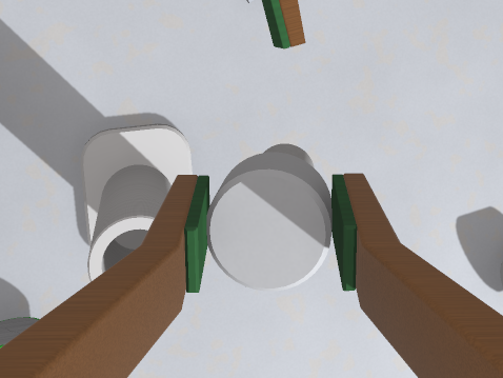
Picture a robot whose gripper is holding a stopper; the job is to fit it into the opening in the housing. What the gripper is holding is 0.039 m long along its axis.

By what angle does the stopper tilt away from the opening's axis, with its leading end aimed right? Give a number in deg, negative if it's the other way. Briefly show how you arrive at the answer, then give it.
Leading end at [285, 172]
30 mm back along its center line: [272, 216]
If it were straight, that would be at [317, 205]
The difference has a component of 45.3 px left
At about 5.3 px/mm, that's 45.3 / 5.3 = 8.5 mm
Its back end leans asin(8.5 / 30) = 16° that way, so its leading end points right
So: 16
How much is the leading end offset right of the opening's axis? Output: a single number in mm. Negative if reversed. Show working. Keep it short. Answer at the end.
Leading end at [285, 172], opening at [137, 263]
Gap along the axis ≈ 13.0 mm
Pushed straight in, it lands at [274, 161]
Its miss has a component of 163.6 px right
Scale that way ≈ 4.18 px/mm
Offset = 163.6 / 4.18 = 39.1 mm
So: 39.1
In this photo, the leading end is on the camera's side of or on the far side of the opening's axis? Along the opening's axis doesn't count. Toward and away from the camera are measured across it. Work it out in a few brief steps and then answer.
Leading end at [285, 172], opening at [137, 263]
Gap along the axis ≈ 13.0 mm
Pushed straight in, it lands at [274, 161]
Its miss has a component of 44.6 px towards the camera
Scale that way ≈ 4.01 px/mm
Offset = 44.6 / 4.01 = 11.1 mm
So: Camera's side
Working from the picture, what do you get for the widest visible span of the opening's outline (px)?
72 px
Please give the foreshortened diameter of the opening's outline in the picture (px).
67 px
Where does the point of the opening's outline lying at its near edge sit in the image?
[125, 231]
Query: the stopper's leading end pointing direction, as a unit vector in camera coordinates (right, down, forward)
[0.07, -0.12, 0.99]
